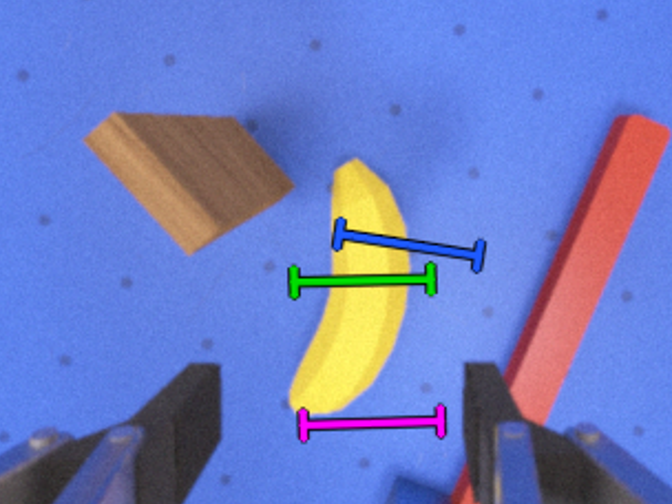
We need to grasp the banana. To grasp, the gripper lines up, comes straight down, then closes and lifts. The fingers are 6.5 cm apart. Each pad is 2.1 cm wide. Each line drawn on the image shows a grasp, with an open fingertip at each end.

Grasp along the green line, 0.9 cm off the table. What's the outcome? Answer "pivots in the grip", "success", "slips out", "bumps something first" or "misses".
success
